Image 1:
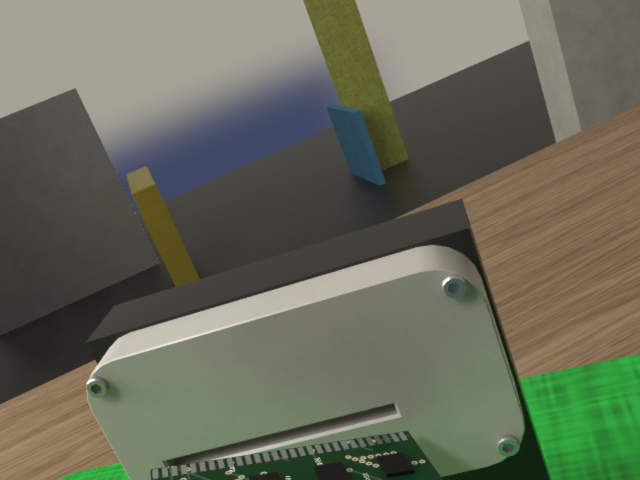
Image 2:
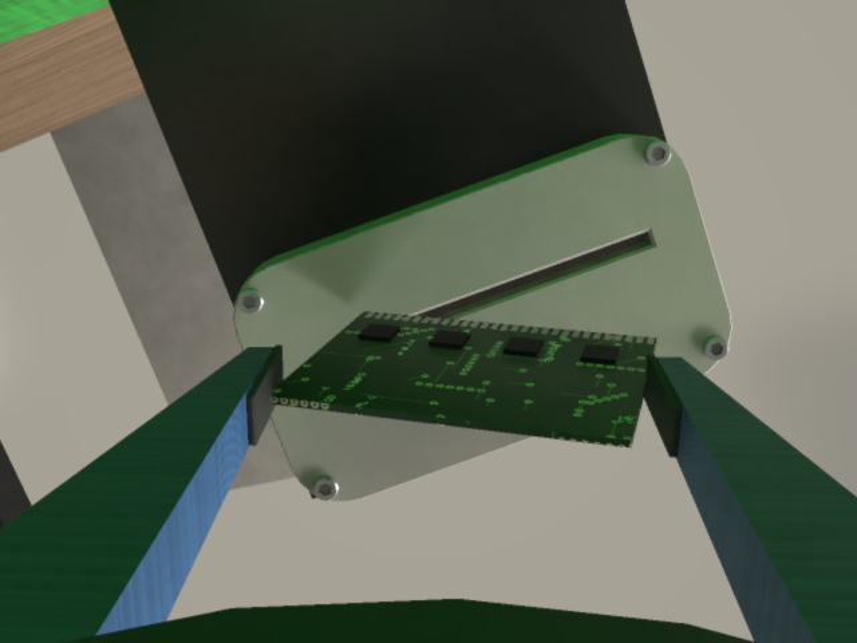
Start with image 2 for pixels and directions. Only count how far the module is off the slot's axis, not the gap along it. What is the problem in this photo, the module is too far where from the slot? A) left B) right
A

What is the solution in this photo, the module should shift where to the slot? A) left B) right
B

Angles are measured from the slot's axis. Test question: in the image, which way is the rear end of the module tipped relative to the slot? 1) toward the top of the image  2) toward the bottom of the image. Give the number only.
2

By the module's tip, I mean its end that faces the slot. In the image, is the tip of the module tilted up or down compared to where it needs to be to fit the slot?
up

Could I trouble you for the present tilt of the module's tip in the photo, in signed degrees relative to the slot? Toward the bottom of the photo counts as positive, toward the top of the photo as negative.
-7°

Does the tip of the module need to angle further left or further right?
Further left

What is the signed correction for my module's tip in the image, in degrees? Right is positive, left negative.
-20°

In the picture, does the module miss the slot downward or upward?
It misses downward in the picture.

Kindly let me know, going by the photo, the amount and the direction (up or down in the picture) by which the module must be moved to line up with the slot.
Up, 5.9 mm

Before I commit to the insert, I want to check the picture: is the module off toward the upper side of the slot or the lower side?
It's off toward the lower side in the picture.

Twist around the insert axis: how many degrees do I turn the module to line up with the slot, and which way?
20°, counterclockwise

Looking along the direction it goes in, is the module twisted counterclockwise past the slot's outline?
No.
